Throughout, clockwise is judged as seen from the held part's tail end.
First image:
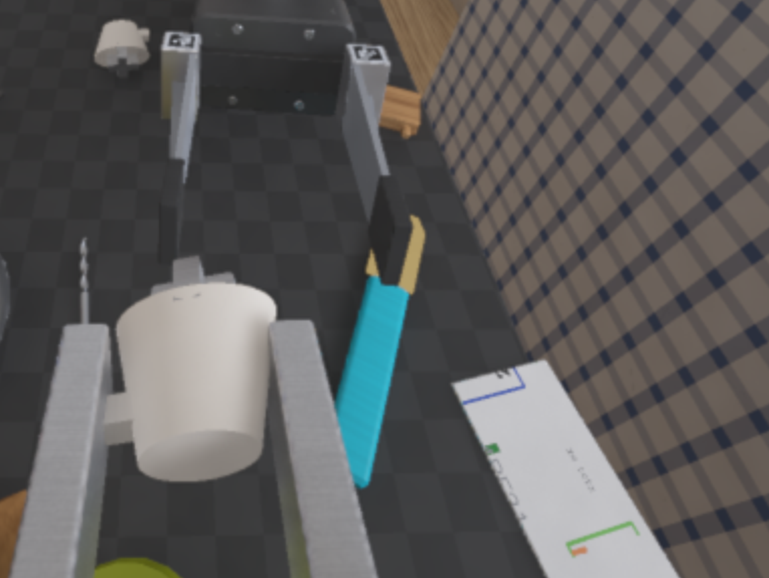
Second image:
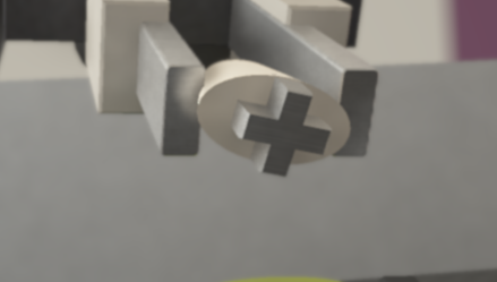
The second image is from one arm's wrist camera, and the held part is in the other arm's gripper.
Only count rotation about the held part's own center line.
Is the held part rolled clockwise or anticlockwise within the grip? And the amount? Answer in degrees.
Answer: Anticlockwise, 11°
